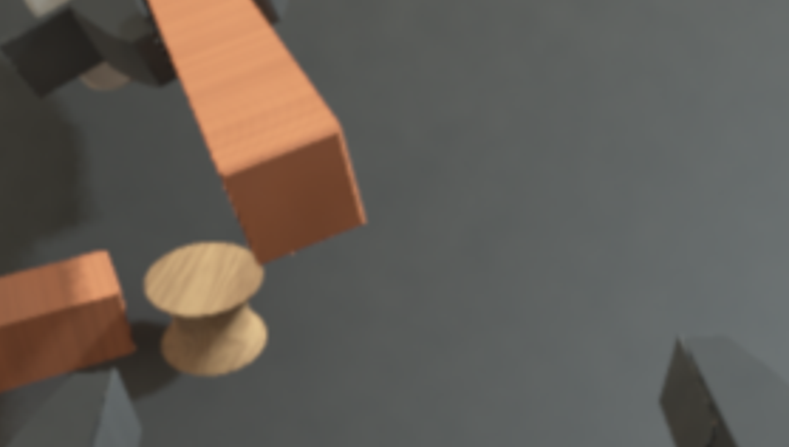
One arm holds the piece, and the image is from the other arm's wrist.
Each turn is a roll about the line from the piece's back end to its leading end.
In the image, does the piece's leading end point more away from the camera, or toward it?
Toward
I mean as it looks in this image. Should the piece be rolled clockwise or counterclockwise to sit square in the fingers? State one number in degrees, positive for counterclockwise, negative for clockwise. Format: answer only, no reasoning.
9
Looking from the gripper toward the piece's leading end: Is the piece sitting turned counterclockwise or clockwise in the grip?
Counterclockwise
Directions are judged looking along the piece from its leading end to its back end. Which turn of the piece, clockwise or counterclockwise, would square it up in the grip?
Counterclockwise
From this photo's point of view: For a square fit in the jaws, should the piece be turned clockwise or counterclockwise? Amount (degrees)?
9° counterclockwise
